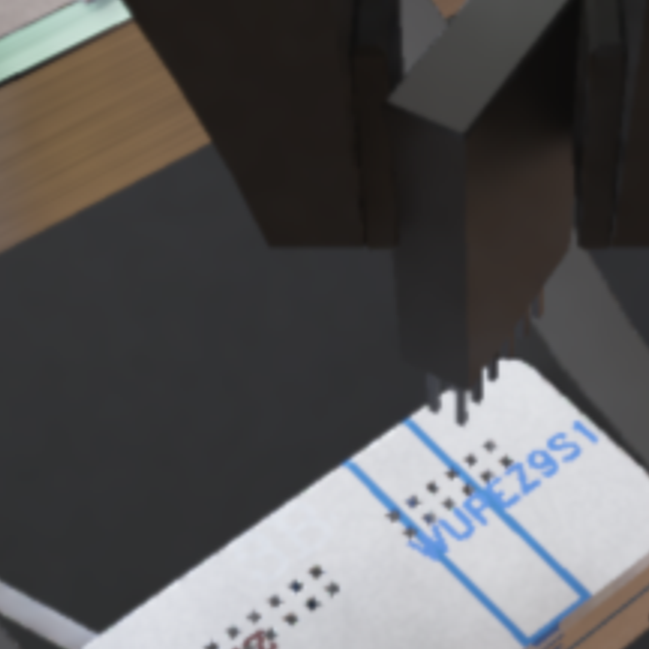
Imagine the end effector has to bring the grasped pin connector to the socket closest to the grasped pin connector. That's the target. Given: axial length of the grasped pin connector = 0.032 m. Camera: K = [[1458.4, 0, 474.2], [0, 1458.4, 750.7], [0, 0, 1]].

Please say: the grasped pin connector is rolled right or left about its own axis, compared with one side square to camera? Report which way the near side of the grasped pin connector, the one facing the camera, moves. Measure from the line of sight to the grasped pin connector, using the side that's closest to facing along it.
left
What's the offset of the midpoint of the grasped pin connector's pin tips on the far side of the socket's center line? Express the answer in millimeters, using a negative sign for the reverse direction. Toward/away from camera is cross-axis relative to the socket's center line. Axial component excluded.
-4.1
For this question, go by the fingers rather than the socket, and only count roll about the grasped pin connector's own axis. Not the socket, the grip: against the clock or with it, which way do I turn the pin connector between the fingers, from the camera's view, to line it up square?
against
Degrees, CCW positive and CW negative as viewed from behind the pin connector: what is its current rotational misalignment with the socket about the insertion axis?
19.3°
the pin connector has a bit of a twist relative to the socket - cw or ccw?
ccw
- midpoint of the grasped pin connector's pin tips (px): (486, 361)
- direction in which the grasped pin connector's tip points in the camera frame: [0.01, 0.40, 0.92]
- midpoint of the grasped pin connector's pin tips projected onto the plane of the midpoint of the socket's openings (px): (486, 522)
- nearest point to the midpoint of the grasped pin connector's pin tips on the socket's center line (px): (444, 323)
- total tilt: 0.0°
